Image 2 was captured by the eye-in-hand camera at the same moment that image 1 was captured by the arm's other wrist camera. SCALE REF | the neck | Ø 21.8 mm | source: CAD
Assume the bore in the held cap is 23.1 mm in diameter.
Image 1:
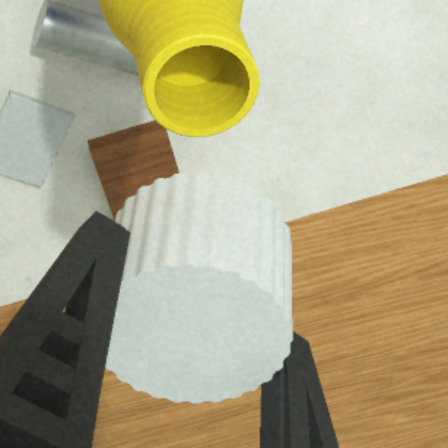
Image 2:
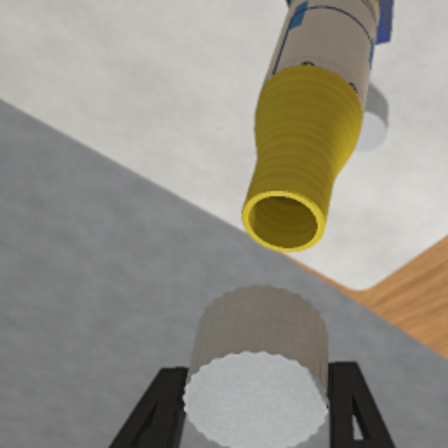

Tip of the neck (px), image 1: (202, 88)
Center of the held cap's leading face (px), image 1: (201, 243)
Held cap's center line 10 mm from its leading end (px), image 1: (197, 289)
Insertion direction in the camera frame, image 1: [-0.25, -0.56, 0.79]
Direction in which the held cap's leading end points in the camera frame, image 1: [-0.03, -0.61, 0.79]
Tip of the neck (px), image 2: (282, 222)
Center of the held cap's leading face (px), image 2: (263, 336)
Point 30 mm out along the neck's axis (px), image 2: (261, 311)
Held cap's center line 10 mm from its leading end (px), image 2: (259, 369)
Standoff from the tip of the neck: 42 mm
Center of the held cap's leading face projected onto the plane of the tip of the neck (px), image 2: (294, 204)
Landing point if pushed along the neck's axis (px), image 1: (166, 103)
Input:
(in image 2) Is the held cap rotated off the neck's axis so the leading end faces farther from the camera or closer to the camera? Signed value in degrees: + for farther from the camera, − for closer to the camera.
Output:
+12
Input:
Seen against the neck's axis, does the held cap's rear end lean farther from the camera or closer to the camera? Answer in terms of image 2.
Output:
Closer
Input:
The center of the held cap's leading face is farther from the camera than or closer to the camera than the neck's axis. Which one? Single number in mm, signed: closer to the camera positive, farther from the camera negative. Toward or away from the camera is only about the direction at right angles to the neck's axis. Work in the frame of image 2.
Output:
+7
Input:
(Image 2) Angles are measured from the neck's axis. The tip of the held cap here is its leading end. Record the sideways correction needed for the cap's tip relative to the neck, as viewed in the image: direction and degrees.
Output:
Right, 5°
